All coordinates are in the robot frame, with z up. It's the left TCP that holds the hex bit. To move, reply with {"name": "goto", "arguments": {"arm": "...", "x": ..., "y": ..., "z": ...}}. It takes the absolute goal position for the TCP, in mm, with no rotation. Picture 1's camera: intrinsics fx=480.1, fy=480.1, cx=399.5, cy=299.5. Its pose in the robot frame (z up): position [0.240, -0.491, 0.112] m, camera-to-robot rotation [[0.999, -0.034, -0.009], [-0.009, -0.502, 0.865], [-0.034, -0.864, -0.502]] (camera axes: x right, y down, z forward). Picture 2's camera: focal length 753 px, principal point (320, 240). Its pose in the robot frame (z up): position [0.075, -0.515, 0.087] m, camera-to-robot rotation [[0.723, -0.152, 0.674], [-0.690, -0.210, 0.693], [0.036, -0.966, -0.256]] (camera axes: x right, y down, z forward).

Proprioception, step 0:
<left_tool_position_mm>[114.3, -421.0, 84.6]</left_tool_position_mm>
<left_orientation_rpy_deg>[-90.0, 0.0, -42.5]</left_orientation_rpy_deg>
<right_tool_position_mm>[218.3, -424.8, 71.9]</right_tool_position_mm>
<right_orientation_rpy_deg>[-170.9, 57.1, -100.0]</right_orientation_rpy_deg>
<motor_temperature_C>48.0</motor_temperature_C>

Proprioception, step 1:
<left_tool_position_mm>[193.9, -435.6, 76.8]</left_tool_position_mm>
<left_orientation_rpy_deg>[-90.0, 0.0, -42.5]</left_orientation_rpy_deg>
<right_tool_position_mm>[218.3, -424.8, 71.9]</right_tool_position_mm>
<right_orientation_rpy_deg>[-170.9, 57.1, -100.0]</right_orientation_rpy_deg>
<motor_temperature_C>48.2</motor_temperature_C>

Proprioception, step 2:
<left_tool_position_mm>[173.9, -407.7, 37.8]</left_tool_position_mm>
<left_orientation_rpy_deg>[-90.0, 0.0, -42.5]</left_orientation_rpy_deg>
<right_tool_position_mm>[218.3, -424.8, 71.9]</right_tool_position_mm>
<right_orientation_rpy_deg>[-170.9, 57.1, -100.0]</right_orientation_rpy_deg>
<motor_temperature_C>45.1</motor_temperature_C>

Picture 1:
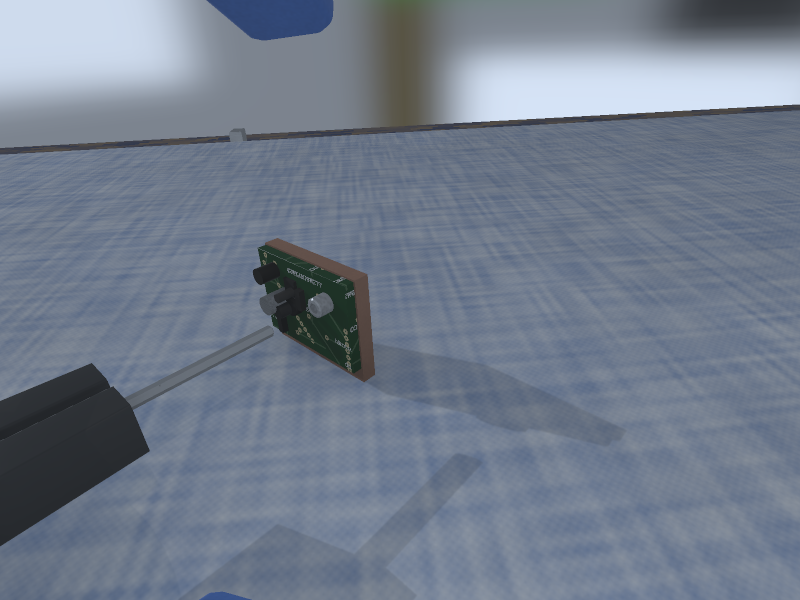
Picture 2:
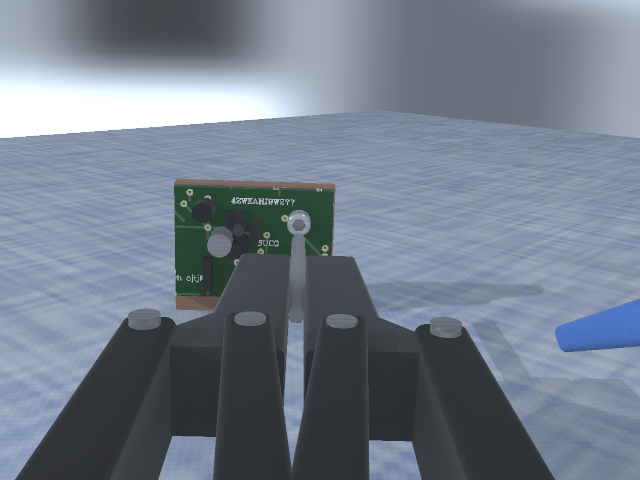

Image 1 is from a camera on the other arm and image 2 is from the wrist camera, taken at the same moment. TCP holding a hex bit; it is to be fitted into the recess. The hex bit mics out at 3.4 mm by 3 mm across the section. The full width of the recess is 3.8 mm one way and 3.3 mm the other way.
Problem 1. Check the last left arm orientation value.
[-90.0, 0.0, -42.5]

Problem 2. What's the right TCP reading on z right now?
71.9

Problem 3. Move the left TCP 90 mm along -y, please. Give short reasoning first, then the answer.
Now at [173.9, -407.7, 37.8]
Move by [0.0, -90.0, 0.0]
x: 173.9 + 0.0 = 173.9
y: -407.7 - 90.0 = -497.7
z: 37.8 + 0.0 = 37.8
Final answer: {"name": "goto", "arguments": {"arm": "left", "x": 173.9, "y": -497.7, "z": 37.8}}
